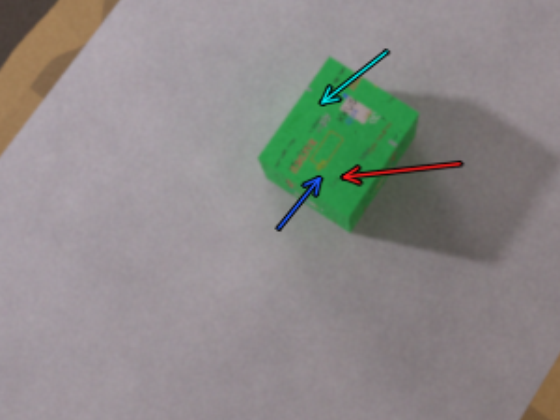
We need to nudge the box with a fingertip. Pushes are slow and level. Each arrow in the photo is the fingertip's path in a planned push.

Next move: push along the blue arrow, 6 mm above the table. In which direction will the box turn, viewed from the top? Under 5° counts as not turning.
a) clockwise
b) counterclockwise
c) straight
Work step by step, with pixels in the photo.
The push goes from (278, 228) to (319, 178).
In the photo, it goes mostly up.
The center of mass is at (340, 146). Projected to the push's height, it's at (340, 155).
The push's line passes through the center of mass.
Pushing up, through the center of mass, slides it with almost no turn.
Answer: c
